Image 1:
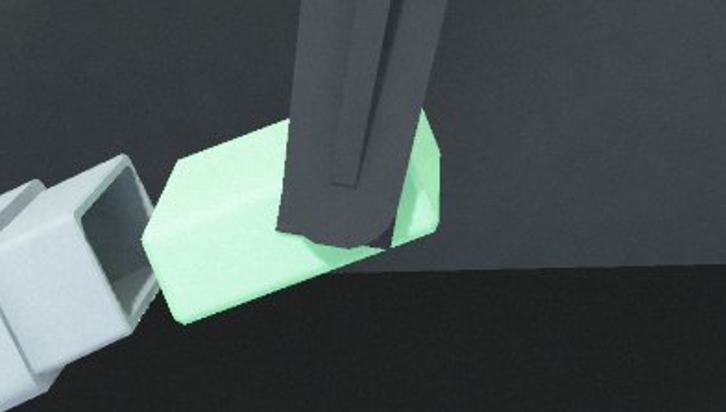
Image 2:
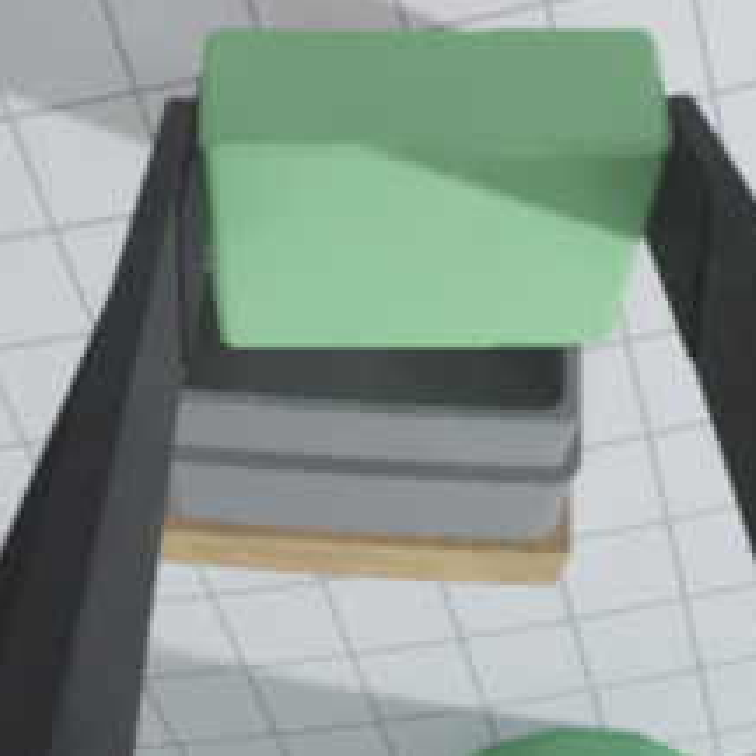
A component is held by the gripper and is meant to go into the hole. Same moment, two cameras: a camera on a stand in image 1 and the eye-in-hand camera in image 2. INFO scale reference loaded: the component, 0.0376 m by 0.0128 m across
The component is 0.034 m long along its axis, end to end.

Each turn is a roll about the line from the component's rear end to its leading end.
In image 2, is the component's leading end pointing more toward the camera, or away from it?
Away
